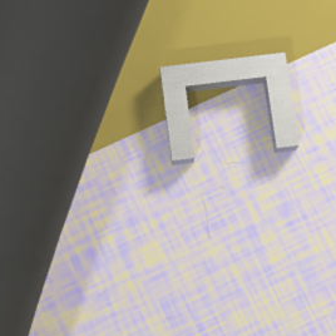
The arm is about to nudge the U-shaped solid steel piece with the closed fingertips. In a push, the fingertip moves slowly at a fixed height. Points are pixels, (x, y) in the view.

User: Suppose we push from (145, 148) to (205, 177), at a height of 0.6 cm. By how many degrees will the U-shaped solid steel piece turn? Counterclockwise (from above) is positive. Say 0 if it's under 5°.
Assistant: 27
